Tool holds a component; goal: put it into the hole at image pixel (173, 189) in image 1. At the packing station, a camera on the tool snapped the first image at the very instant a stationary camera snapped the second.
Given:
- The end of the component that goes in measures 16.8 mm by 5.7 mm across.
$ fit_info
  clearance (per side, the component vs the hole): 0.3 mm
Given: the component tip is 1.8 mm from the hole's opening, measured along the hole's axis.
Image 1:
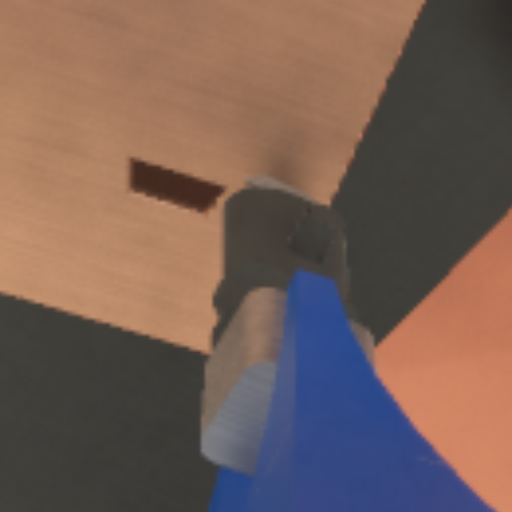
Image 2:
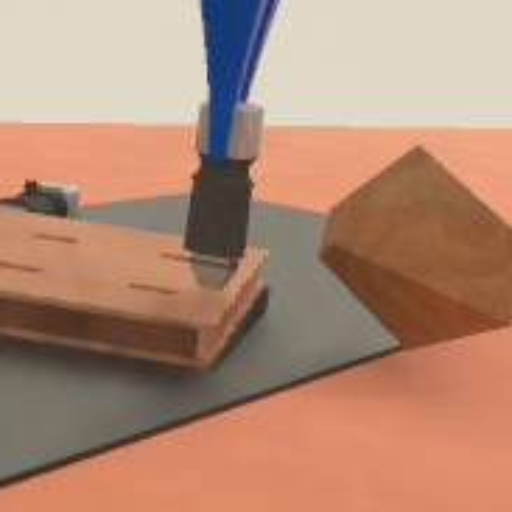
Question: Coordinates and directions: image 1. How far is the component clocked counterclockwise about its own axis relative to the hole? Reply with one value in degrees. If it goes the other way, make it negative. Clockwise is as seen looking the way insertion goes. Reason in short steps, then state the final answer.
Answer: Across its leading end, its midline runs from [261, 181] to [306, 202]
Matched to the hole, that would run from [259, 183] to [307, 199]
So it's rolled about 7° clockwise
Final answer: -7

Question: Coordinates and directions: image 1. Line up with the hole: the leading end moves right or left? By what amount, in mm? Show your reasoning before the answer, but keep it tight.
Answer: Leading end at [283, 191], hole at [173, 189]
Gap along the axis ≈ 1.8 mm
Pushed straight in, it lands at [283, 187]
Its miss has a component of 110.0 px right
Scale that way ≈ 5.78 px/mm
Offset = 110.0 / 5.78 = 19.0 mm
Final answer: 19.0 mm left

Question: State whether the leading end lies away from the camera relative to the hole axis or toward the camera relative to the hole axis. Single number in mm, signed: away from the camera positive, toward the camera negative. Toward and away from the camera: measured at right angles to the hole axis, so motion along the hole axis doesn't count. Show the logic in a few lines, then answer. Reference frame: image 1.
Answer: Image 1: leading end at [283, 191], hole at [173, 189]
Image 2: leading end at [209, 287], hole at [153, 289]
Let g be the gap along the axis, d the offset away from image 1's camera, and s the offset to the right in image 1
s ≈ 19.0 mm
In image 1 it looks -2.6 mm out along the axis: 0.48 g + 0.87 d - 0.1 s = -2.6
In image 2 it looks 2.6 mm out along the axis: 0.97 g - 0.25 d + 0.03 s = 2.6
Solving: g = 1.7 mm, d = -1.7 mm
Final answer: -1.7
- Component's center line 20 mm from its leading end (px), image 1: [285, 252]
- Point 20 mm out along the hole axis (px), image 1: [163, 248]
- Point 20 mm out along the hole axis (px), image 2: [160, 231]
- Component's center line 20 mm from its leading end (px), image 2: [216, 230]
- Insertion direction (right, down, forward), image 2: [-0.11, 0.95, 0.30]
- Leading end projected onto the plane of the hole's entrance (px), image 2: [208, 292]

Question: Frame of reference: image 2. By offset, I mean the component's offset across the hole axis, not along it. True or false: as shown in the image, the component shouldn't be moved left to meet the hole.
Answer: False
